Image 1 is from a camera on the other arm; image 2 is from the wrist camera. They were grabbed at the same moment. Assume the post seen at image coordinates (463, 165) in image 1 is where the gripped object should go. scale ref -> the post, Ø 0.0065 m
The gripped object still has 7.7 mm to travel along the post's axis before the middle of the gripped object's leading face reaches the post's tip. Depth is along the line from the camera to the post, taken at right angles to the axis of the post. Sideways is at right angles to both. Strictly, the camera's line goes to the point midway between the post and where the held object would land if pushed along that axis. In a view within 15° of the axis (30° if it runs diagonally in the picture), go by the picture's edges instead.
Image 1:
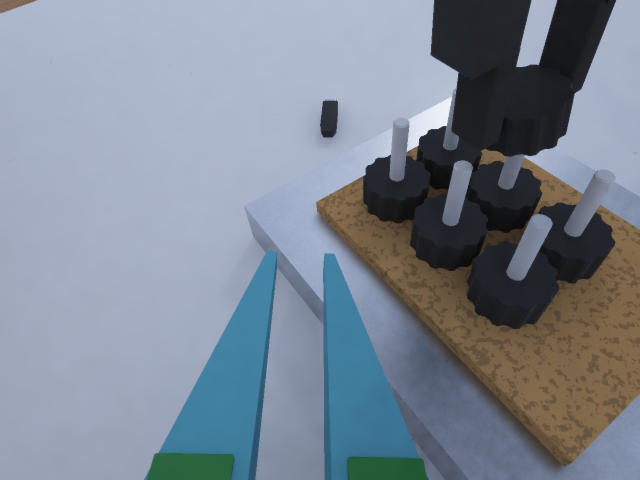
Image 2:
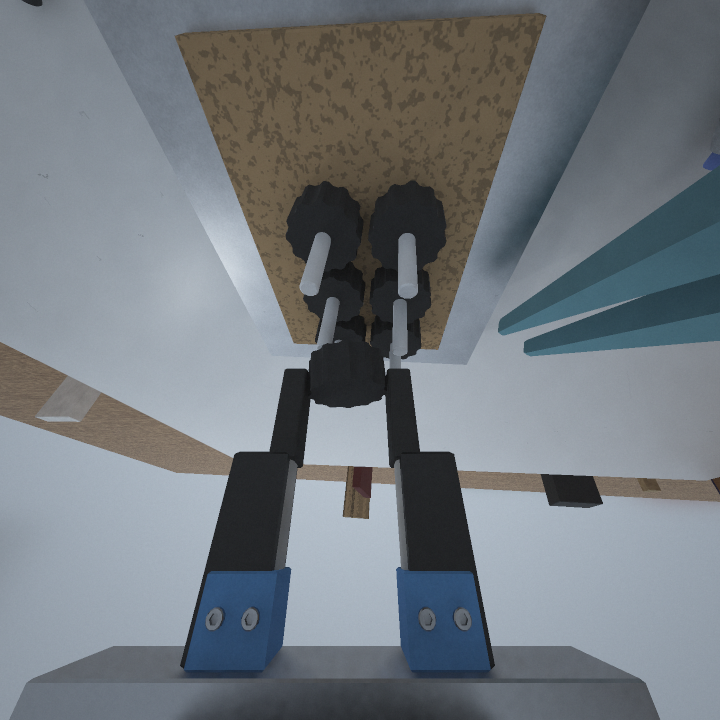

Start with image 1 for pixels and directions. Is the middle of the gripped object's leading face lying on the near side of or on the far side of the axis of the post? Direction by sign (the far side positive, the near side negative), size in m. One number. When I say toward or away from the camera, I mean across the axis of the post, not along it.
0.0167
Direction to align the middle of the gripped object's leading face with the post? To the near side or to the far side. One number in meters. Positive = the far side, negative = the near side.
-0.0167
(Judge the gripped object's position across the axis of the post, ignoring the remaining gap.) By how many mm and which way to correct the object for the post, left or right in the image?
14.4 mm left
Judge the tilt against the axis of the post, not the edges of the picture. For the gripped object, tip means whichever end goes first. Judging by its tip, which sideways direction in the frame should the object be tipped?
Left
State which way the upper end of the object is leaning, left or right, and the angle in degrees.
Left, 10 degrees
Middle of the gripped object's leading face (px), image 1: [519, 127]
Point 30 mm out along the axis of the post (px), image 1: [481, 90]
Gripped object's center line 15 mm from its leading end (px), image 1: [523, 91]
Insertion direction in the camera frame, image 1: [0.06, 0.62, 0.78]
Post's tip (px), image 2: [399, 352]
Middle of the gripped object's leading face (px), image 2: [346, 360]
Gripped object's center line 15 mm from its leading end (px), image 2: [348, 394]
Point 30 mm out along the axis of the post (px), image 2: [399, 418]
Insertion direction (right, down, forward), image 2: [0.09, -0.82, 0.57]
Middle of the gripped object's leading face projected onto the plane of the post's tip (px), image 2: [348, 345]
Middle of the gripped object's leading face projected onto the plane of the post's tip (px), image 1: [513, 145]
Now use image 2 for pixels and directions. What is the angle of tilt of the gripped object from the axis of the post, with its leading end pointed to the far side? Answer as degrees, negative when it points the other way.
-6
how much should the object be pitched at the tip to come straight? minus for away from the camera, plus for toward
-6°
